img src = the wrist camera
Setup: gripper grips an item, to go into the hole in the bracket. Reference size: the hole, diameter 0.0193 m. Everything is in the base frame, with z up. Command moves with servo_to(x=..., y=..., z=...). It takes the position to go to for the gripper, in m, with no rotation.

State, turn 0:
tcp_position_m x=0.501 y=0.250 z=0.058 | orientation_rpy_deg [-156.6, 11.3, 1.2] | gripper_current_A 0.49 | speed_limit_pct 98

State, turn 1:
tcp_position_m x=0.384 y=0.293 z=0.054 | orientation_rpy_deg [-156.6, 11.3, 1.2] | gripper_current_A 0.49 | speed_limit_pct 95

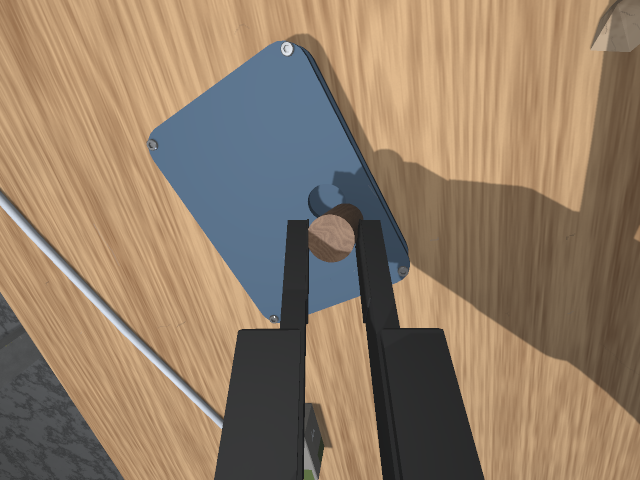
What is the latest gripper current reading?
0.49 A
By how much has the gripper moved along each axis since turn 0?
x=-0.117 y=0.043 z=-0.004
